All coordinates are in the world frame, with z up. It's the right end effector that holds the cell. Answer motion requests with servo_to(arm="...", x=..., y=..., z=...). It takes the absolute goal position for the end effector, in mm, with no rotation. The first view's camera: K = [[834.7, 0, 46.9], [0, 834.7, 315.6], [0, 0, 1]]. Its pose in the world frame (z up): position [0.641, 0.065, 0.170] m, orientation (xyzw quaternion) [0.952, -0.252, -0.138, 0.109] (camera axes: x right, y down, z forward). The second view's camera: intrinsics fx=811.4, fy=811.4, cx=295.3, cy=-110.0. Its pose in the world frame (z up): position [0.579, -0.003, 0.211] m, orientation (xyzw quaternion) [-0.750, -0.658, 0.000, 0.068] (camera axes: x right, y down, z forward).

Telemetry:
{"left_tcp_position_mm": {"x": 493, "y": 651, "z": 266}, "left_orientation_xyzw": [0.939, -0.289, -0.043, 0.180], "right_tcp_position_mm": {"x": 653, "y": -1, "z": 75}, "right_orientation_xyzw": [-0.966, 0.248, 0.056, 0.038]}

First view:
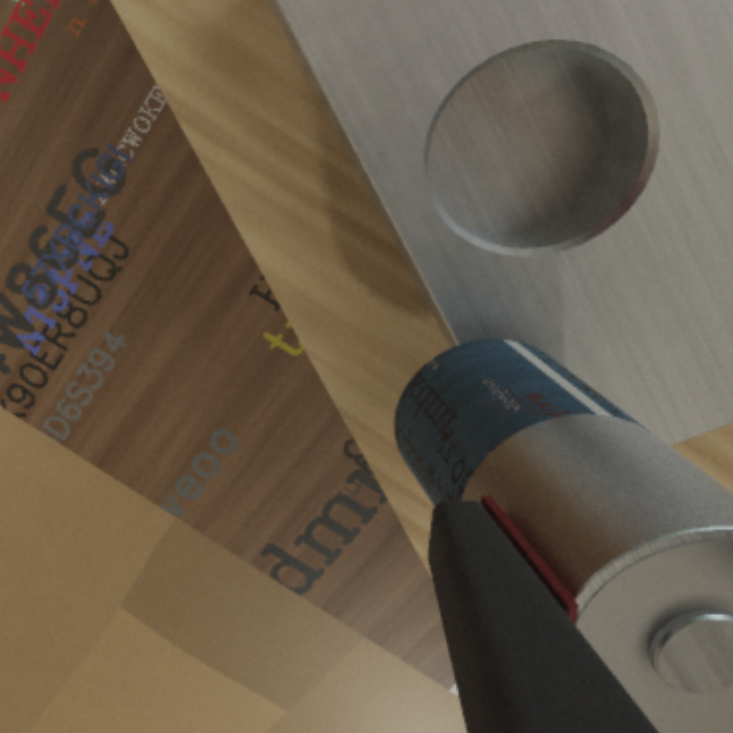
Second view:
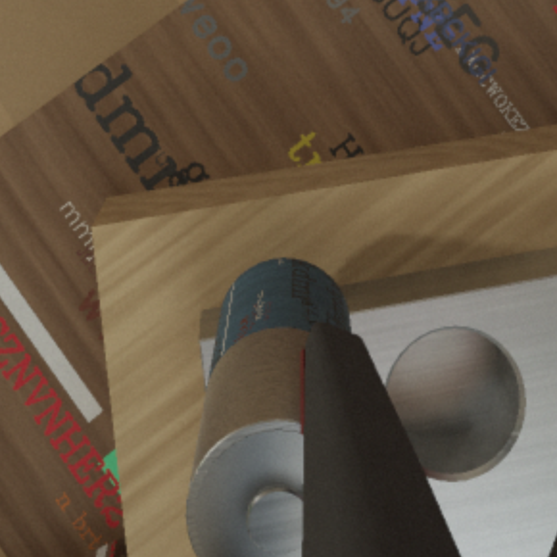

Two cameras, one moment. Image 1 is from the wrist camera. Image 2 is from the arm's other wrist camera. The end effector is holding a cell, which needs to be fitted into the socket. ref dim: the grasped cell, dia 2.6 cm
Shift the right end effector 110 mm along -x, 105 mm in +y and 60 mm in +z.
servo_to(arm="right", x=543, y=104, z=135)
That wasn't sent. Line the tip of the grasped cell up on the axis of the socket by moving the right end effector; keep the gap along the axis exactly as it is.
servo_to(arm="right", x=676, y=31, z=75)
